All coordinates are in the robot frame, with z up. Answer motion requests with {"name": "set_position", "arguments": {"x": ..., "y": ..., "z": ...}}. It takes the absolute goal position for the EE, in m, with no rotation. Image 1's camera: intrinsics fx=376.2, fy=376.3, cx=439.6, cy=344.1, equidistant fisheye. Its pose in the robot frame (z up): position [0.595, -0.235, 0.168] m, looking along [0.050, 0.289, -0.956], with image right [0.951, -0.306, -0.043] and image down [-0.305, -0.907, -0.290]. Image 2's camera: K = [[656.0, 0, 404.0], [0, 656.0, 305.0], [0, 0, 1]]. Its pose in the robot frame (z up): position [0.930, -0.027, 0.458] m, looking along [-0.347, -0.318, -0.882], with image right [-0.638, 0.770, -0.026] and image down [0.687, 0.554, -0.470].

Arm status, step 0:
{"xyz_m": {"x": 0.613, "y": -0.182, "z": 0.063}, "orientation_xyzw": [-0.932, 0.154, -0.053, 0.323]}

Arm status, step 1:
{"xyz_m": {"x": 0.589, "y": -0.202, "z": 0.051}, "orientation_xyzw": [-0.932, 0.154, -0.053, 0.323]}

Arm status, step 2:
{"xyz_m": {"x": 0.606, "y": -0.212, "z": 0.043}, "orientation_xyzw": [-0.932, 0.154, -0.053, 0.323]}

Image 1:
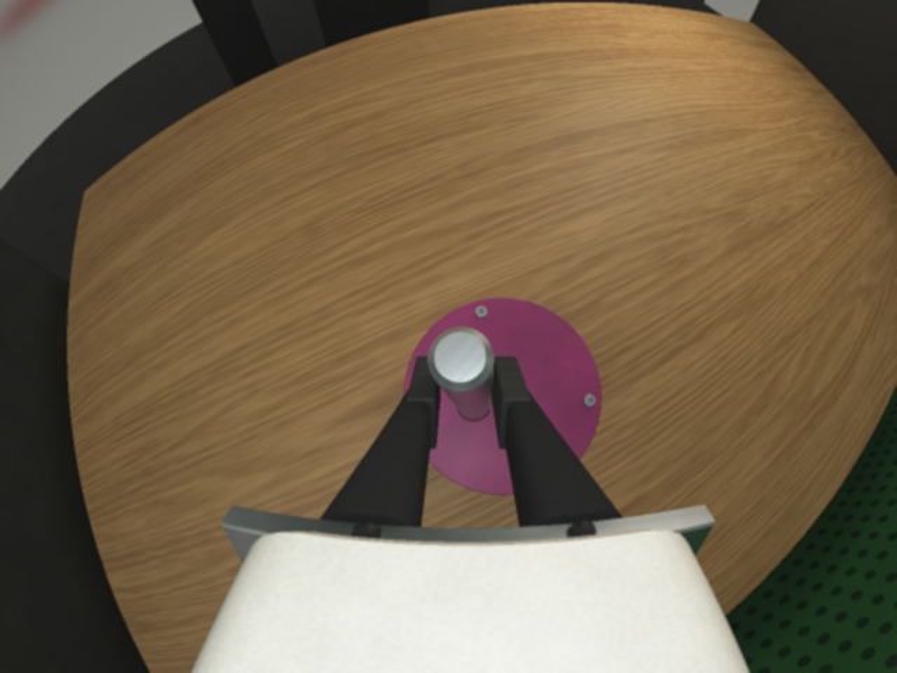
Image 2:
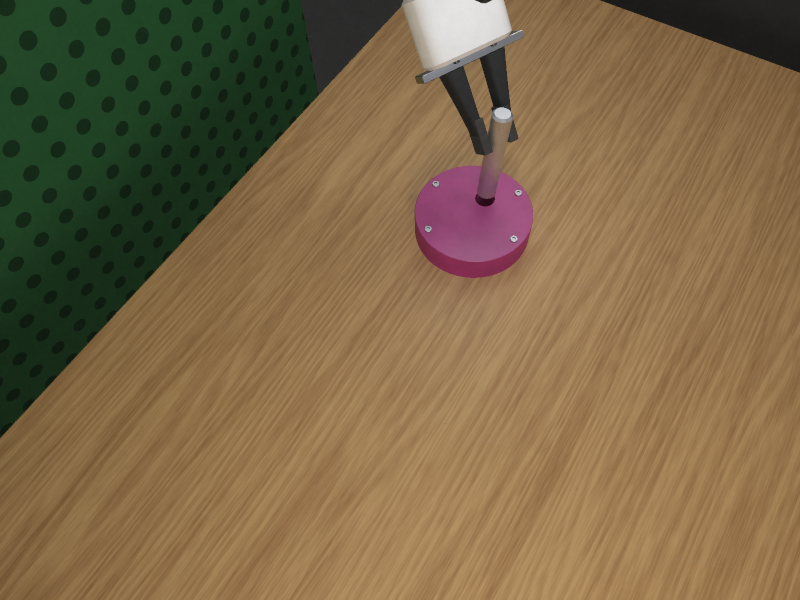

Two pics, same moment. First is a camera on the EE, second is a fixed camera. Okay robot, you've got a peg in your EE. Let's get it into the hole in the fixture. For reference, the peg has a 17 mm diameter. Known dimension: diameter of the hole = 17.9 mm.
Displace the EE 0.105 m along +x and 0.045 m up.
{"name": "set_position", "arguments": {"x": 0.711, "y": -0.212, "z": 0.088}}
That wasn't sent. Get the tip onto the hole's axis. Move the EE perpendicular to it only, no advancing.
{"name": "set_position", "arguments": {"x": 0.606, "y": -0.212, "z": 0.043}}
